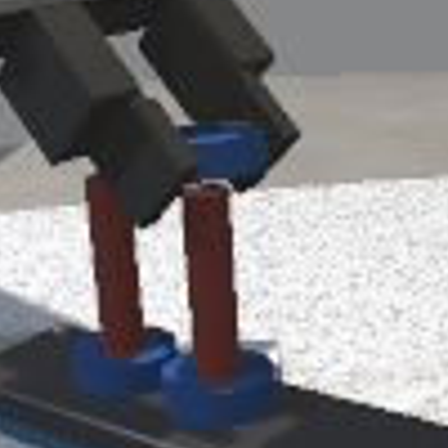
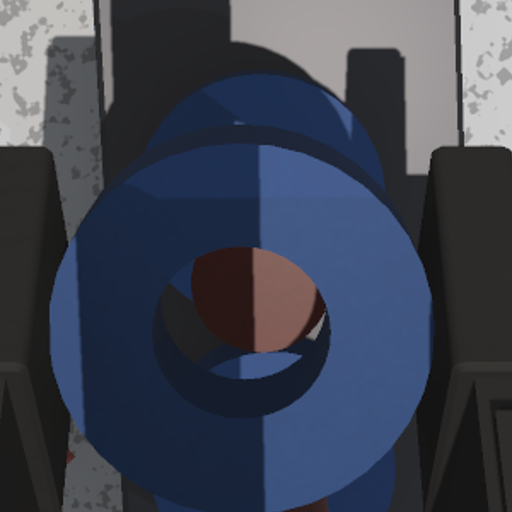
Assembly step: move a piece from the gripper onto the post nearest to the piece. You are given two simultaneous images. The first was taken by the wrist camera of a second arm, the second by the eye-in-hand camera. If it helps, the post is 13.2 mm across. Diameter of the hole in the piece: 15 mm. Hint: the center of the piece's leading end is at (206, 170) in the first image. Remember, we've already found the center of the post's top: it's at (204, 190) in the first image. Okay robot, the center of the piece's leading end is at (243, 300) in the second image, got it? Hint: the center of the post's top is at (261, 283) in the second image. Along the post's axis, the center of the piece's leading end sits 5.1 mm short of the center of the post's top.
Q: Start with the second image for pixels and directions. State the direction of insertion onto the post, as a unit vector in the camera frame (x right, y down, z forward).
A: [0.00, -0.12, 0.99]

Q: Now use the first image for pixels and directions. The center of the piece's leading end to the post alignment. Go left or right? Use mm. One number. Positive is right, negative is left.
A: -0.8

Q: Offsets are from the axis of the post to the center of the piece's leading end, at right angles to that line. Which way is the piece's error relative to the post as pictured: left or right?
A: Right

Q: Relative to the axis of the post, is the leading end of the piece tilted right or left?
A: Right

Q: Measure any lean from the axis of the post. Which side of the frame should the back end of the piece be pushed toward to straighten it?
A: Right

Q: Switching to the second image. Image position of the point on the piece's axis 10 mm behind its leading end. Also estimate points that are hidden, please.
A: (241, 333)

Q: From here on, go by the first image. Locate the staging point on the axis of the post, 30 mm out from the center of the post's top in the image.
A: (196, 78)

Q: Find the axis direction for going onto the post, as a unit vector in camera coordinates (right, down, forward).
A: [0.05, 0.92, 0.40]

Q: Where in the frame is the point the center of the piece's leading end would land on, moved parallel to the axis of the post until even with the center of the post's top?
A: (207, 188)

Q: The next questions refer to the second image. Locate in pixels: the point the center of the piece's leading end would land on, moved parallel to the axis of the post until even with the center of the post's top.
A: (244, 287)

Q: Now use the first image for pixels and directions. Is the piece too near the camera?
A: No

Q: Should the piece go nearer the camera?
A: Yes

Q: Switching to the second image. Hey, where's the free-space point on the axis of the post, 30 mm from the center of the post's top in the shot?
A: (261, 370)
